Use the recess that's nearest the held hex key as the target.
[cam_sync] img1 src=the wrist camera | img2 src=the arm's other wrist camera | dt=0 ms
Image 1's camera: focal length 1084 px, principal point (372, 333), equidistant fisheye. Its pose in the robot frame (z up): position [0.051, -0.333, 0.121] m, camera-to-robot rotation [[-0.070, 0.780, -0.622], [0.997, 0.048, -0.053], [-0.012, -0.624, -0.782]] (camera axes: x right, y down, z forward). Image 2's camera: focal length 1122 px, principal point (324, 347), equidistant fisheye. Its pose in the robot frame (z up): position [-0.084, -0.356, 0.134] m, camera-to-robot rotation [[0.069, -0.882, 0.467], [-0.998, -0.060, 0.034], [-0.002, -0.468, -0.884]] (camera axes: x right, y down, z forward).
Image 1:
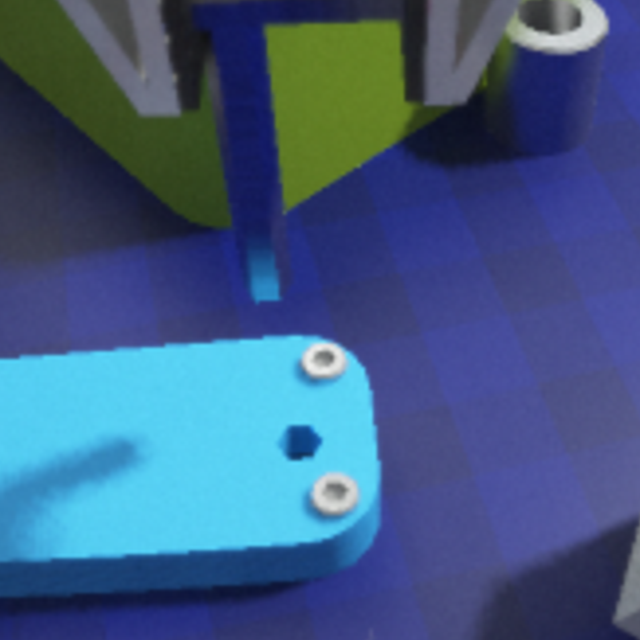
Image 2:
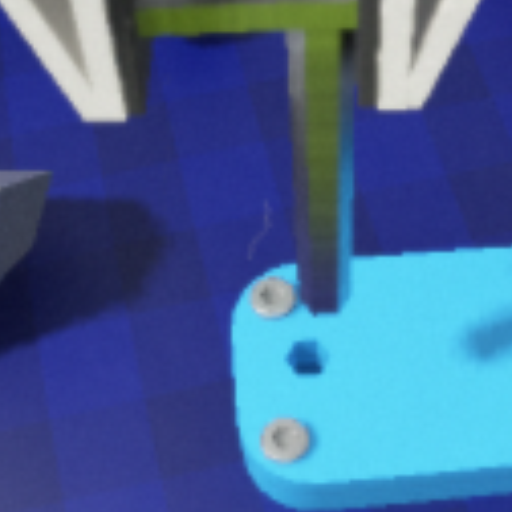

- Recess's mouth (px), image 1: (299, 442)
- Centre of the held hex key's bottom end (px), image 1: (268, 285)
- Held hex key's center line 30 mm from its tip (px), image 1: (239, 84)
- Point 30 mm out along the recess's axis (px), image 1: (280, 280)
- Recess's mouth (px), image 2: (307, 357)
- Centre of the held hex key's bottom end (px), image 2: (324, 298)
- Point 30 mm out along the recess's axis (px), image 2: (303, 221)
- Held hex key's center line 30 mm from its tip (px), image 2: (321, 88)
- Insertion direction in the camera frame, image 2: [0.00, 0.47, 0.88]
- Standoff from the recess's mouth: 23.4 mm
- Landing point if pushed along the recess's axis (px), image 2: (325, 395)
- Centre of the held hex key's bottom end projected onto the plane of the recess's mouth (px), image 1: (284, 407)

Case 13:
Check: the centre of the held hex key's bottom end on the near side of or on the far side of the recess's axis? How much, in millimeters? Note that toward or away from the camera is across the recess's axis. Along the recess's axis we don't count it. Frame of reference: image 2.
Near side, 5.3 mm

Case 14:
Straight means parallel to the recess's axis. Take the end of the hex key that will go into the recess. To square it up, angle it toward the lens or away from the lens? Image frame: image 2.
Away from the lens

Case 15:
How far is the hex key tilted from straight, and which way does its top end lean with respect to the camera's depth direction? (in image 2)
5 degrees, top end away from the camera
